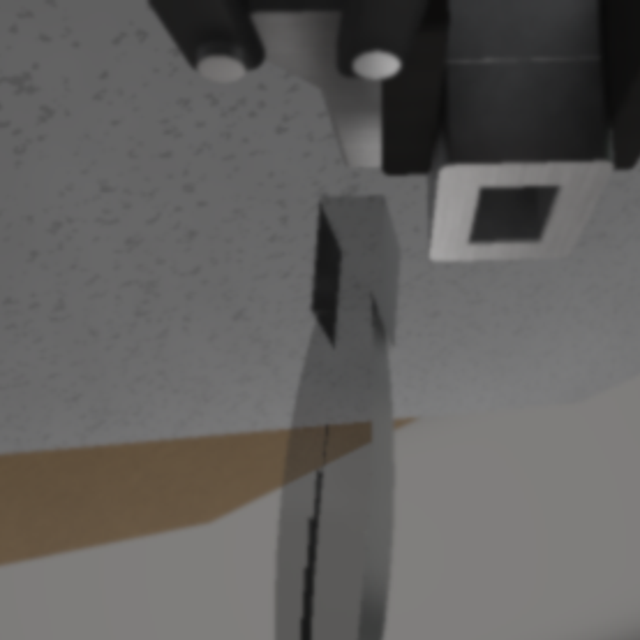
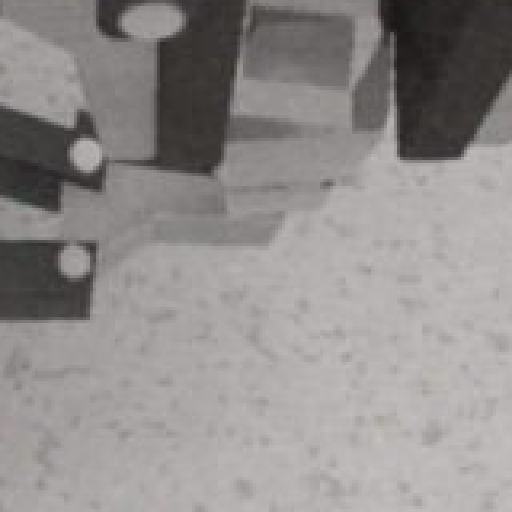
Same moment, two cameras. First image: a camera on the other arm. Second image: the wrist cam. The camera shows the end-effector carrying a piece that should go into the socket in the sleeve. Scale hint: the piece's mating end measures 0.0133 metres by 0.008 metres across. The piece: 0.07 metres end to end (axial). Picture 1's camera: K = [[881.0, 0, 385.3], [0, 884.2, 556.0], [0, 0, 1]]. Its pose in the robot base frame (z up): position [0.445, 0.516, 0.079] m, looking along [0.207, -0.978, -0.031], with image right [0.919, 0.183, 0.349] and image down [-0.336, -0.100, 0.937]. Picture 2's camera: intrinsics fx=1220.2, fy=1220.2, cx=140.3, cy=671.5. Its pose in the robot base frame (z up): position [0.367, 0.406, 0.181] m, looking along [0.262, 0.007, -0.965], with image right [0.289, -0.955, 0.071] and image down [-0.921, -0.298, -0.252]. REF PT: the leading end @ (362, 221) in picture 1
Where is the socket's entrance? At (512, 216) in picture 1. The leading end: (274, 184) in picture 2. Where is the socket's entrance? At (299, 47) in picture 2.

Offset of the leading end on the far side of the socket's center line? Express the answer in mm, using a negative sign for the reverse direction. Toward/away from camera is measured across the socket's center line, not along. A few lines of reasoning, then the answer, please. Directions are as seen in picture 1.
Picture 1: leading end at (362, 221), socket at (512, 216)
Picture 2: leading end at (274, 184), socket at (299, 47)
Let g be the gap along the axis, d the offset away from picture 1's camera, and s the offset to the right in picture 1
s ≈ -19.1 mm
In picture 1 it looks -1.3 mm out along the axis: 0.9 g + 0.44 d + 0.04 s = -1.3
In picture 2 it looks 0.9 mm across the axis (right is positive): 0.98 d - 0.18 s = 0.9
Solving: g = 0.7 mm, d = -2.6 mm
Answer: -2.6
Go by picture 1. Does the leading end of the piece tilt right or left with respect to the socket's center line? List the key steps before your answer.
Leading end at (362, 221)
50 mm back along its center line: (334, 616)
If it were straight, that would be at (373, 617)
The difference has a component of 37.8 px left
At about 8.22 px/mm, that's 37.8 / 8.22 = 4.6 mm
Its rear end leans asin(4.6 / 50) = 5° that way, so its leading end points right
Answer: Right
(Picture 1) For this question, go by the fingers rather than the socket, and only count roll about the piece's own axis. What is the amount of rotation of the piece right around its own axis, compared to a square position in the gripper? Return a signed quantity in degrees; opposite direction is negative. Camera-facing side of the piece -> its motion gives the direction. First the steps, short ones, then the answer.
Across its leading end, its midline runs from (333, 222) to (392, 221)
Square in the fingers, that would run from (333, 222) to (392, 221)
So it's rolled about 0°
Answer: 0
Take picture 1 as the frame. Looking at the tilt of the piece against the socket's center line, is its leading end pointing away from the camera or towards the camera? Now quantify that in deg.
Away, 1°
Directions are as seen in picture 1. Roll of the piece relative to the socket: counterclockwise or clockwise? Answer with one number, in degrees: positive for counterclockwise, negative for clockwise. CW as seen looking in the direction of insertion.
9
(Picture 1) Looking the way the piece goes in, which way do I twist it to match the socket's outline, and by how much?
Clockwise, 9°
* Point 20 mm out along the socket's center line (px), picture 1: (518, 369)
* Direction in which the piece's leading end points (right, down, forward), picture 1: [0.07, -0.99, 0.12]
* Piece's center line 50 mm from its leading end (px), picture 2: (299, 64)
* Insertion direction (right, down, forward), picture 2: [0.03, -0.06, 1.00]
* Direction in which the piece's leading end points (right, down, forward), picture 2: [0.06, -0.16, 0.99]
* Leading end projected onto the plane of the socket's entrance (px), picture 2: (273, 186)
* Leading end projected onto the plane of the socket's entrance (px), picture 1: (362, 216)
